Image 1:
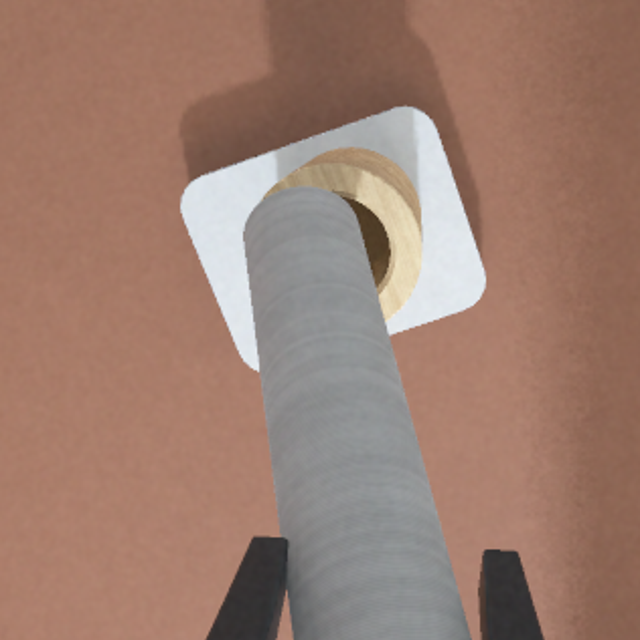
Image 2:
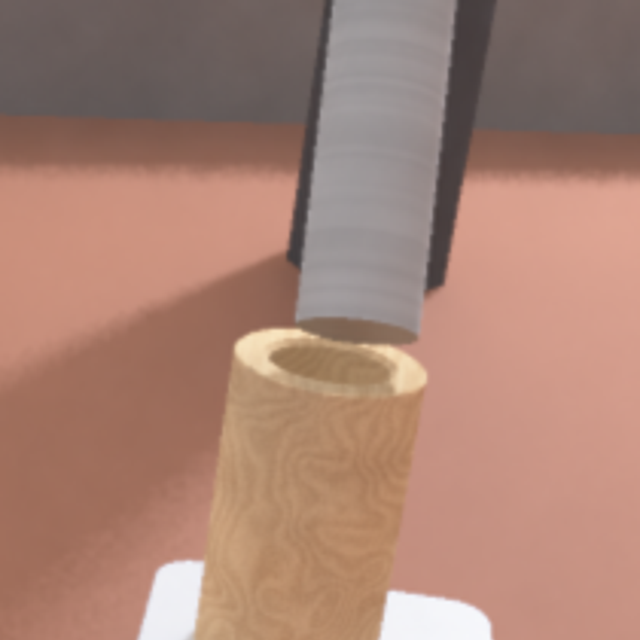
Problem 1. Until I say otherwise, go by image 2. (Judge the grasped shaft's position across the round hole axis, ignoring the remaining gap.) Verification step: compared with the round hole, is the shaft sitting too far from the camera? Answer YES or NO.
NO
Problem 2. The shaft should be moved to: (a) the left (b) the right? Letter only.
a
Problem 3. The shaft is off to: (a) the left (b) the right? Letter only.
b
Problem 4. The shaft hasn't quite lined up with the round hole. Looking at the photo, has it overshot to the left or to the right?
It has overshot to the right.
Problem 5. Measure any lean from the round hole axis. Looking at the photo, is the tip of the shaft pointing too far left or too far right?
It's pointing too far right.
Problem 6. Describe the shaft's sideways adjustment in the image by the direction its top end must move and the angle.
Right, 3°
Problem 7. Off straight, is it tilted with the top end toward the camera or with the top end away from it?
Top away
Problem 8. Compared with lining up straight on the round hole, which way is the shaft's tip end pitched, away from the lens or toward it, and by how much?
Toward the lens, 29°
